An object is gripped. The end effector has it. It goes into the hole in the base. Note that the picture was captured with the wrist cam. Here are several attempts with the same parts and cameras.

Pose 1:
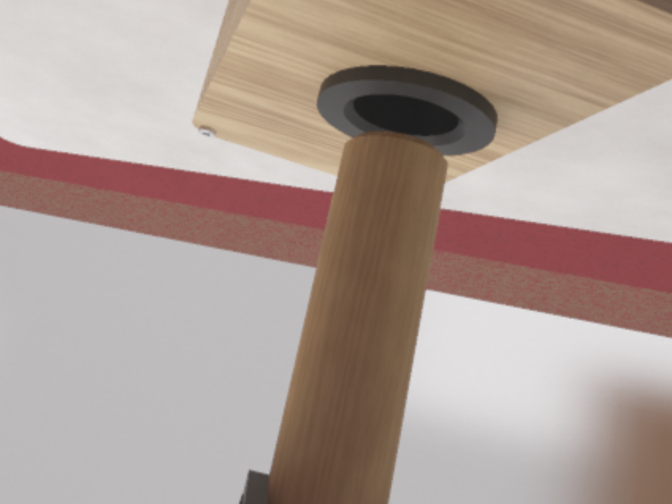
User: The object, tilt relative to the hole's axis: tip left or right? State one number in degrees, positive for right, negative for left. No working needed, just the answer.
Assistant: 0
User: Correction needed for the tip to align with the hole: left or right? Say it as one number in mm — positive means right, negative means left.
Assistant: 0

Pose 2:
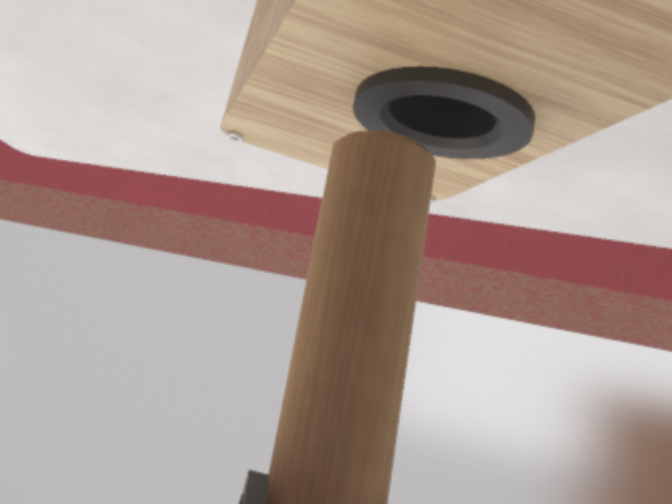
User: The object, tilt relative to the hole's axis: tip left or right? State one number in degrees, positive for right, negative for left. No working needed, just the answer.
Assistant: -2
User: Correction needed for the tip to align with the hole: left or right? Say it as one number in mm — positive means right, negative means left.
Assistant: 12

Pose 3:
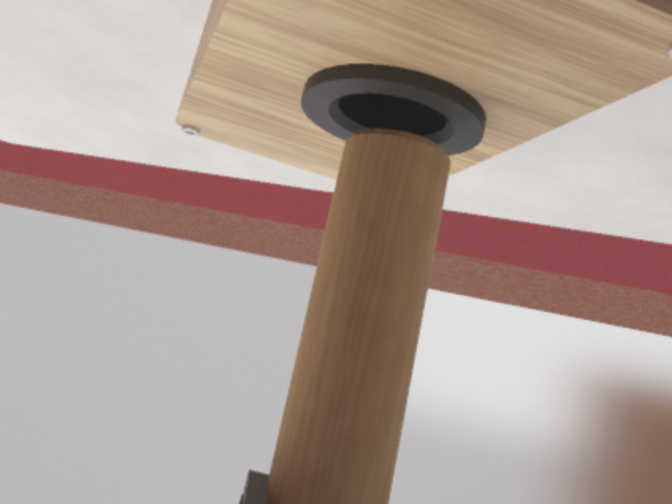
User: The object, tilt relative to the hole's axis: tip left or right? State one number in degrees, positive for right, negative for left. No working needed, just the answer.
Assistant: 0
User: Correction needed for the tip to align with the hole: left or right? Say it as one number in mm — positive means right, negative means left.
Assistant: -3

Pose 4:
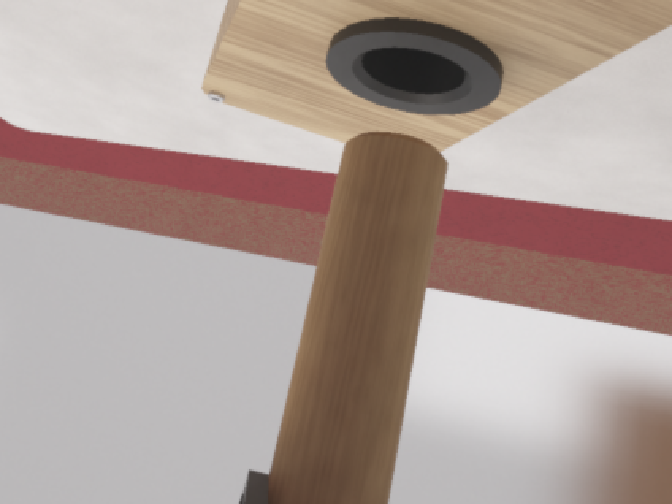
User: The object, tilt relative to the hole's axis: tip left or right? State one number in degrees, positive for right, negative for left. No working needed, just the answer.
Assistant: 0
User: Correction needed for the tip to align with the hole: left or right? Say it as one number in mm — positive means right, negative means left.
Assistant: 0

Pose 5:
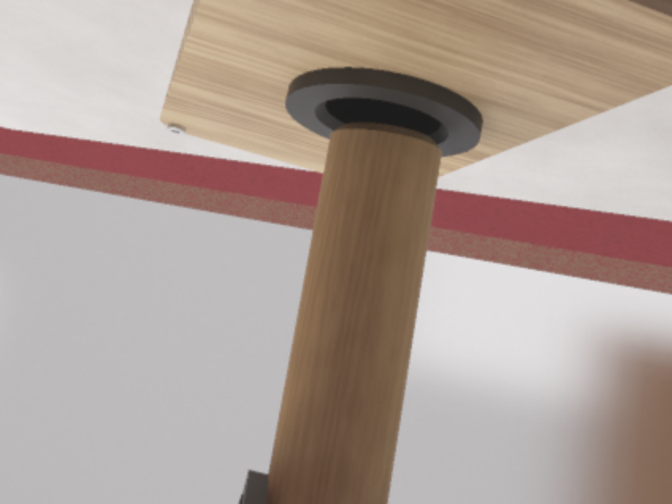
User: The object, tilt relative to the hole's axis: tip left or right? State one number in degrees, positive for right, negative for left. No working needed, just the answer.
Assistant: -1
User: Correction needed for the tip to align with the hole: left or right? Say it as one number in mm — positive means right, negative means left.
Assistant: -2

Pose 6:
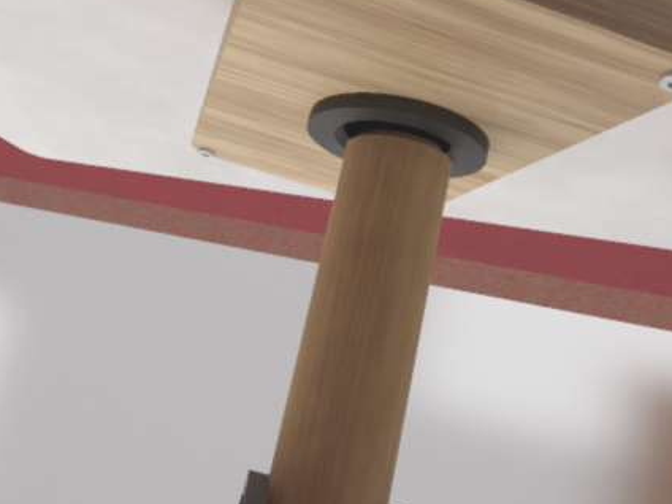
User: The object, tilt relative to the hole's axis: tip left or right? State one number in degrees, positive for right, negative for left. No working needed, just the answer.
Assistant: 0
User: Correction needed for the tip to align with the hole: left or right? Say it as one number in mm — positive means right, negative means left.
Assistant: -1

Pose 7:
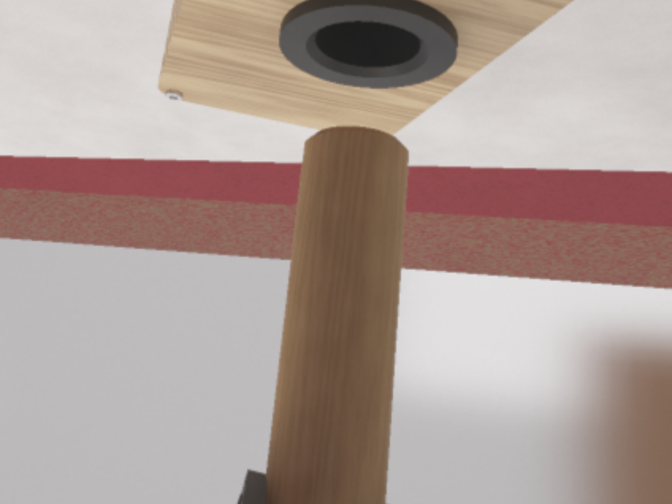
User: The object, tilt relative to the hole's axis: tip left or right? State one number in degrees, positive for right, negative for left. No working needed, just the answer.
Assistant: 0
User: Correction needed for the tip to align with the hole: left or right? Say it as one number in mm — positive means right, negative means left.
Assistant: 0

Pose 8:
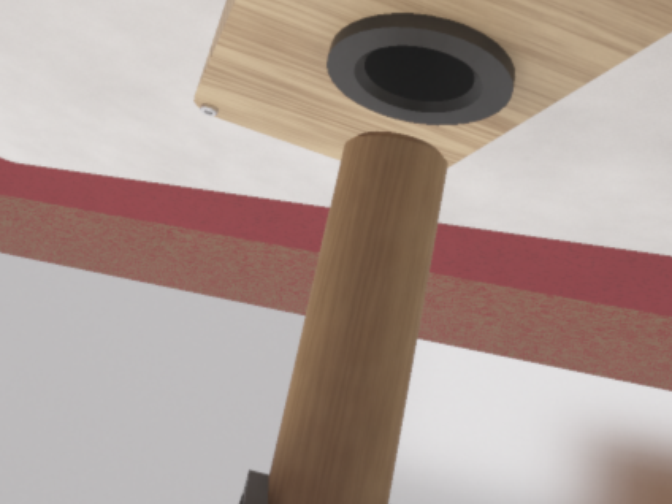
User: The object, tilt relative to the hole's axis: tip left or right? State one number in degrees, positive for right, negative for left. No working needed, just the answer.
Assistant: 0
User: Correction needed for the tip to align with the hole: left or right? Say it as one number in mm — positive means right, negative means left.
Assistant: 1
